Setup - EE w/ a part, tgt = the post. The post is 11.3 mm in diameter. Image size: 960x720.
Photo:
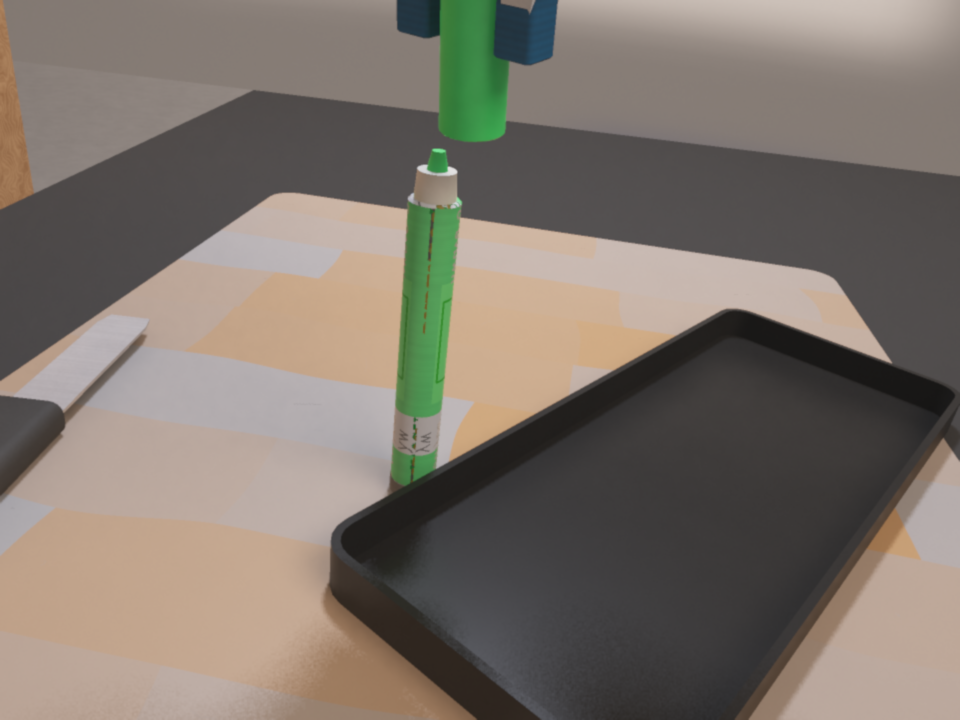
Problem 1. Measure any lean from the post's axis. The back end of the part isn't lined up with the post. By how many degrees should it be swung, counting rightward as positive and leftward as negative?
+3°

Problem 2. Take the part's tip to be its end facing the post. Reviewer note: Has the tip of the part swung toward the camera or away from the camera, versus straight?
The tip has swung 9° away from the camera.

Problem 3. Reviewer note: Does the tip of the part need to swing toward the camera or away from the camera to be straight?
The tip needs to swing 9° toward the camera.

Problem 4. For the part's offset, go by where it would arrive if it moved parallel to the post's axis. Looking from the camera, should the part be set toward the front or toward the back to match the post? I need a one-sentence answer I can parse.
It should be set toward the back.

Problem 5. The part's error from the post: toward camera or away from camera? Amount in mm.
Toward camera, 12 mm.

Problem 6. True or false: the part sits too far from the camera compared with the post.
False

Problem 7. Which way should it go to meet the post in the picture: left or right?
Left

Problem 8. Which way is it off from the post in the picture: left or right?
Right

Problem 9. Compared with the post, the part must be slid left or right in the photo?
Left
